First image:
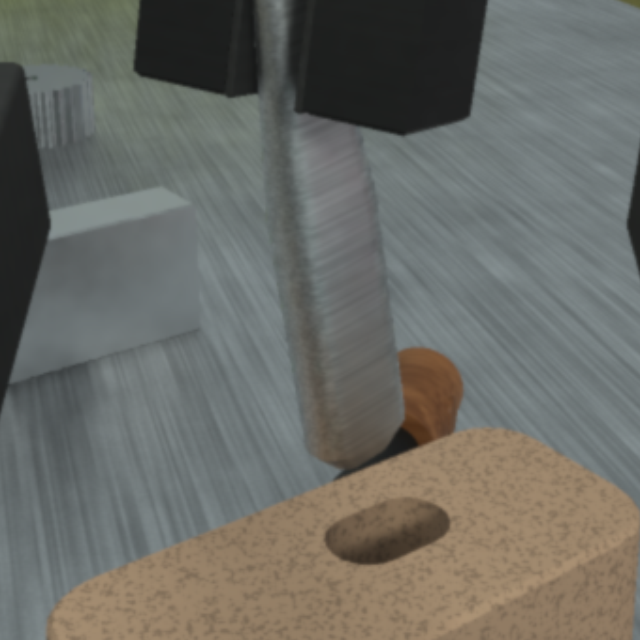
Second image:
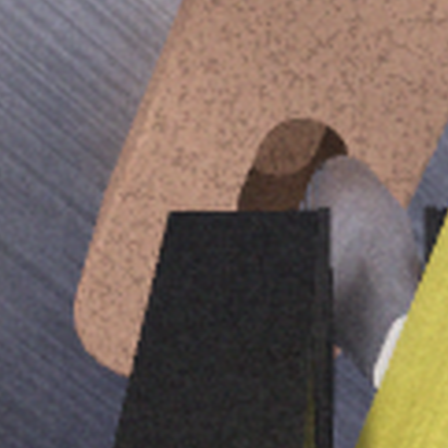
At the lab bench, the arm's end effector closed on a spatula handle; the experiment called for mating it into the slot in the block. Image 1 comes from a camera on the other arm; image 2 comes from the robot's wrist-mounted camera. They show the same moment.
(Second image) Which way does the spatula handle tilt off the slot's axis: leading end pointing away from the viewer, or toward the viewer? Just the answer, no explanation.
Away

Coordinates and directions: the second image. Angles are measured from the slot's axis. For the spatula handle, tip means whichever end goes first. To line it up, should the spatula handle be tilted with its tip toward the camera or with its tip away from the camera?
Tilt it 10.7° with its tip toward the camera.

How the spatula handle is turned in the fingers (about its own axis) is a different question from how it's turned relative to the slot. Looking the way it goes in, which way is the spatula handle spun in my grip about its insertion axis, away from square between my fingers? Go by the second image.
Clockwise

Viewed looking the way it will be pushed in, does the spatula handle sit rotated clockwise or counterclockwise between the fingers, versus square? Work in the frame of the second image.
clockwise

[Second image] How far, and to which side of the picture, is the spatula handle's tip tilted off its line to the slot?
2.6° to the left

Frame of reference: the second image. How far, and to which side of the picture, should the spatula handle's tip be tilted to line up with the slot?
2.6° to the right

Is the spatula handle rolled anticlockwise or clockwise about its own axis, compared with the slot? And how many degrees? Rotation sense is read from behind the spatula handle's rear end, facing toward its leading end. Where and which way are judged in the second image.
Anticlockwise, 1.6 degrees
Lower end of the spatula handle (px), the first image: [358, 450]
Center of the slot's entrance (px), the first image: [388, 529]
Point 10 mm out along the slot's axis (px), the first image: [388, 469]
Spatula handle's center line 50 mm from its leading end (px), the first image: [312, 142]
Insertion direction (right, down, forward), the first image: [0.01, 0.95, 0.32]
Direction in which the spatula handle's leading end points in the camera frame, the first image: [0.13, 0.88, 0.45]
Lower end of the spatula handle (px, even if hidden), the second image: [331, 211]
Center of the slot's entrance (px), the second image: [292, 185]
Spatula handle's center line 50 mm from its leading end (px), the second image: [367, 283]
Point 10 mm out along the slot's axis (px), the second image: [294, 208]
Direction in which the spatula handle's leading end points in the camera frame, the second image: [-0.12, -0.20, 0.97]
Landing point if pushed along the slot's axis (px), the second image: [327, 183]
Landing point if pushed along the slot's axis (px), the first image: [358, 521]

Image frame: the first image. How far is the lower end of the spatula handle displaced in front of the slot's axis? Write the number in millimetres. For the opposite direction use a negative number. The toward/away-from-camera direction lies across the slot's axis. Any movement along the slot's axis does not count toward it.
-2
